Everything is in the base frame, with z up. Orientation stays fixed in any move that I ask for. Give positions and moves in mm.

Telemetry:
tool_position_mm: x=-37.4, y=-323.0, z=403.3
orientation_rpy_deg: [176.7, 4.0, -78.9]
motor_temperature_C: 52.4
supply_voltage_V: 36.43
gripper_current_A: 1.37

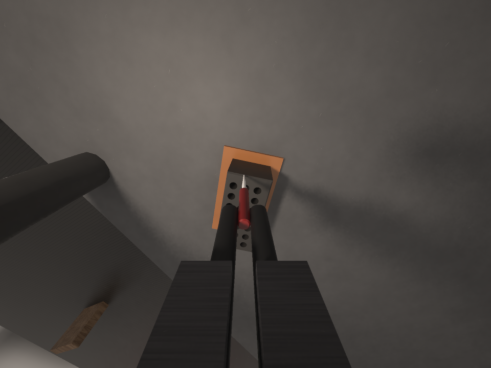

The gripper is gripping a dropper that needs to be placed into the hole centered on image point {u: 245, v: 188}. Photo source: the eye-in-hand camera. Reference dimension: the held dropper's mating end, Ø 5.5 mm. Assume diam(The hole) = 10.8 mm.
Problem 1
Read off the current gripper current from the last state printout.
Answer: 1.37 A

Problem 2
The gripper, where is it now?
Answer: x=-37.4, y=-323.0, z=403.3
